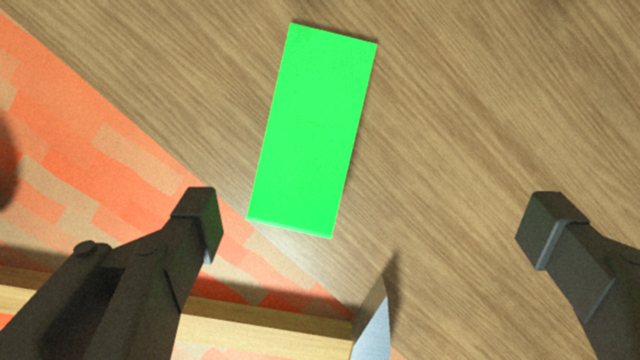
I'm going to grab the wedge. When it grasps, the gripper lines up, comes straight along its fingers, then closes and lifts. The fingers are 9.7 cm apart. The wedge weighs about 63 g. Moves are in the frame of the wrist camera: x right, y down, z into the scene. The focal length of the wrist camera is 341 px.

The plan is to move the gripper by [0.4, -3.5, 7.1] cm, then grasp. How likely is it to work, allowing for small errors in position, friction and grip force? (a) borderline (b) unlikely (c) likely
a

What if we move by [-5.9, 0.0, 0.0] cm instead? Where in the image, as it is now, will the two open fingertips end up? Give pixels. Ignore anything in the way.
[40, 211] and [337, 216]

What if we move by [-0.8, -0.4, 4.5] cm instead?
[231, 194] and [445, 197]
